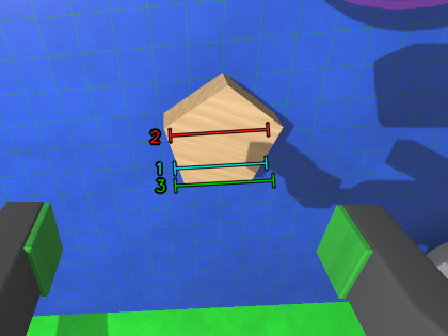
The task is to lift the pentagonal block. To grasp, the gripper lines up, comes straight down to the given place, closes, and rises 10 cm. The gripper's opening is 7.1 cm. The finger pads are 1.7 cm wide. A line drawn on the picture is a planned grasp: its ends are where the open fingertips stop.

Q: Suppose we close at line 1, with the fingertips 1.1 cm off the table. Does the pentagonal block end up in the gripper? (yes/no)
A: yes
